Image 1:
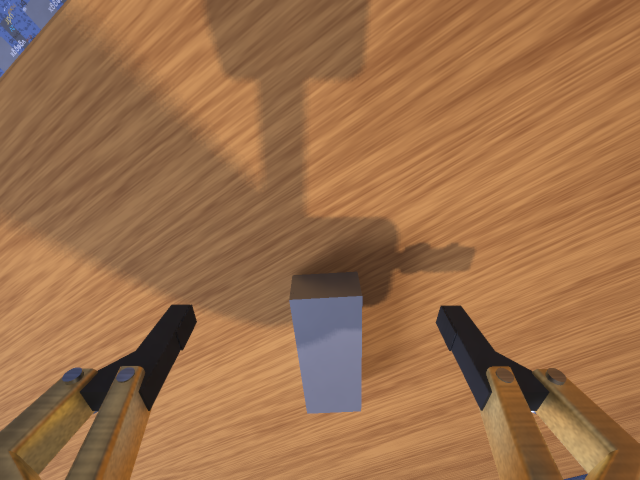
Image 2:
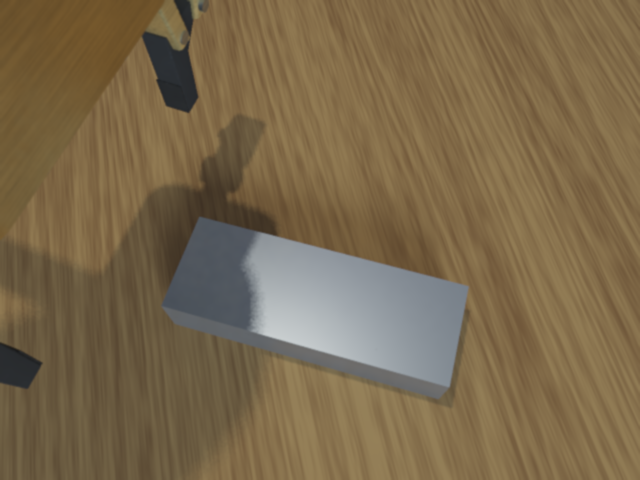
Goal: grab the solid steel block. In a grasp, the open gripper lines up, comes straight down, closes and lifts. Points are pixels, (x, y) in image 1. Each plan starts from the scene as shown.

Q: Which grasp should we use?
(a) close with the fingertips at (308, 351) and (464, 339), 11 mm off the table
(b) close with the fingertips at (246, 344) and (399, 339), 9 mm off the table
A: (b)

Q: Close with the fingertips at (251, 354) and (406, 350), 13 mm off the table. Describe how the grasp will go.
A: It's held firmly, and lifts cleanly.

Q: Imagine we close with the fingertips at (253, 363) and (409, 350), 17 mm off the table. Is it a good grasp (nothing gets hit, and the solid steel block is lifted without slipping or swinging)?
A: Yes
